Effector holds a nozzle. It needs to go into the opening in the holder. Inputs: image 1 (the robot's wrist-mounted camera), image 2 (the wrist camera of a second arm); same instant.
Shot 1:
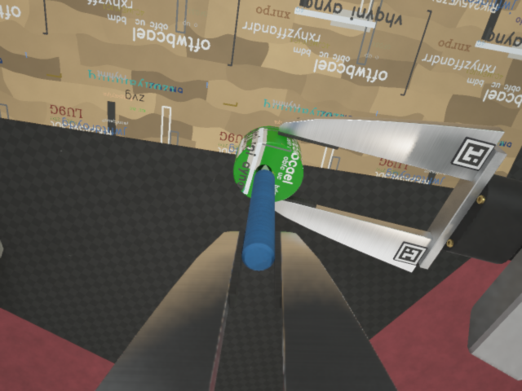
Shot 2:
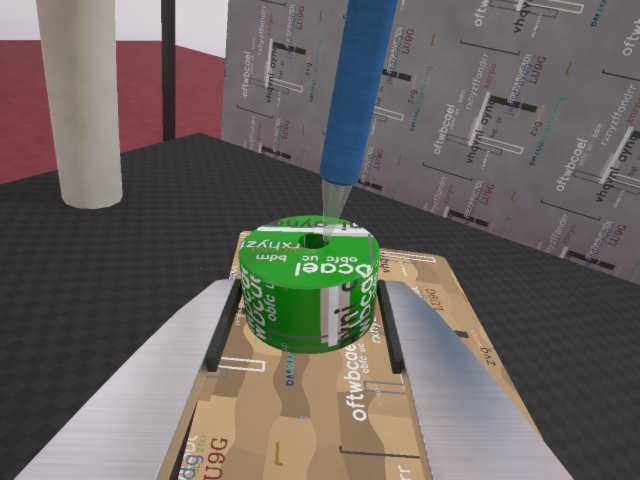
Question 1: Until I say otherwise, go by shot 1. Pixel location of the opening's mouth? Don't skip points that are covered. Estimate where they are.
(263, 171)
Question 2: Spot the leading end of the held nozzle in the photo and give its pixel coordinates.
(265, 166)
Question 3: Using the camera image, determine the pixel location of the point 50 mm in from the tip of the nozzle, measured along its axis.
(262, 203)
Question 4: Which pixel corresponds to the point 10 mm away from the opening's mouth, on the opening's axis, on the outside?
(263, 180)
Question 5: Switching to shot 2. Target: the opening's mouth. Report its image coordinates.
(313, 240)
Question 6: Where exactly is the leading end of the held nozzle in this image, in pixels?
(326, 240)
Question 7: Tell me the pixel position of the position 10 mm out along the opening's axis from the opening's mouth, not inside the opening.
(313, 210)
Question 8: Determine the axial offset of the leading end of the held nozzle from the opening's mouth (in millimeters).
0 mm
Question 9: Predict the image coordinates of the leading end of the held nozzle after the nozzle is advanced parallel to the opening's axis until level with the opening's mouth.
(326, 241)
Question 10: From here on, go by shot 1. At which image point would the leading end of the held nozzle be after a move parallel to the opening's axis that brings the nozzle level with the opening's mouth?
(265, 166)
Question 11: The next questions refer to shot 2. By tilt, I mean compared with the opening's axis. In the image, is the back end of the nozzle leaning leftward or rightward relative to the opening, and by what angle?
Rightward, 10°
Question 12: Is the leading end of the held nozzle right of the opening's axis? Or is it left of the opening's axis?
Right
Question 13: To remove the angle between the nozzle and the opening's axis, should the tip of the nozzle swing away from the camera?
Yes
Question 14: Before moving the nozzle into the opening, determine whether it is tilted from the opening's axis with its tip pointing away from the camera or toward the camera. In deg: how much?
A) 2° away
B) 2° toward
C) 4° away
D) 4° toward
B
